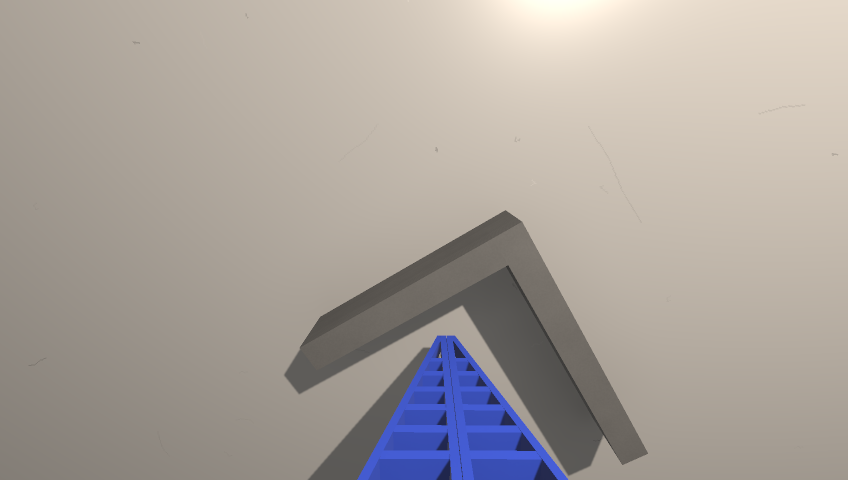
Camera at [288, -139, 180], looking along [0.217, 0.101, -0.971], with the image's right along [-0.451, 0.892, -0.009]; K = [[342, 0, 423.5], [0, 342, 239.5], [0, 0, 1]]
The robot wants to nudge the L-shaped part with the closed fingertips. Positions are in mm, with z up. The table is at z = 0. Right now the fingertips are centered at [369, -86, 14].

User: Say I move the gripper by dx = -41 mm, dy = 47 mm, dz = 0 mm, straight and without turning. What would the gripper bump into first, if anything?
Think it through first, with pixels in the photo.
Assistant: Path of the gripper's tip: [446, 340] to [561, 316]
Height above the table: 14 mm to 14 mm
After 40 mm, a finger hits the L-shaped part at [550, 336].
Answer: The L-shaped part
